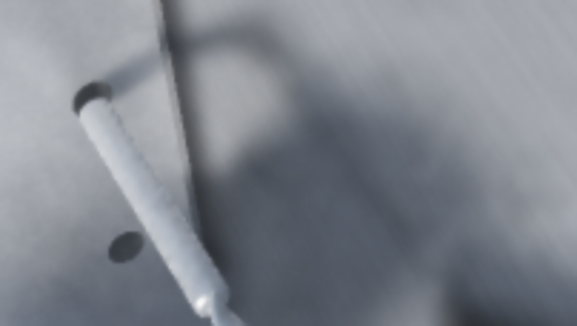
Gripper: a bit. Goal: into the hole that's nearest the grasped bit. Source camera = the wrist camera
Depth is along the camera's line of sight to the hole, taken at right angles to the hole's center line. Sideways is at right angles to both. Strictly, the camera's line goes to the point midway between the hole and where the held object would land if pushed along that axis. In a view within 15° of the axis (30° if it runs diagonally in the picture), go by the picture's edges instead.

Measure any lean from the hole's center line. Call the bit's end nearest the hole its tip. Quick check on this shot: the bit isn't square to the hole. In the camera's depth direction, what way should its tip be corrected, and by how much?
Away from the camera, 9°
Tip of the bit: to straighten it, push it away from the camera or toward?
Away
